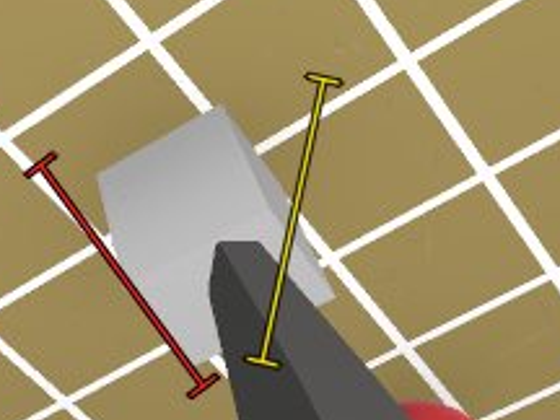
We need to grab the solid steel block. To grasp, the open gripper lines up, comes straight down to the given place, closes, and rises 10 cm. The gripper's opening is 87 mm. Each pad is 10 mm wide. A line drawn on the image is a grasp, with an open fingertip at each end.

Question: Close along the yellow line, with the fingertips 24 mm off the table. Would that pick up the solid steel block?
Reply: No.
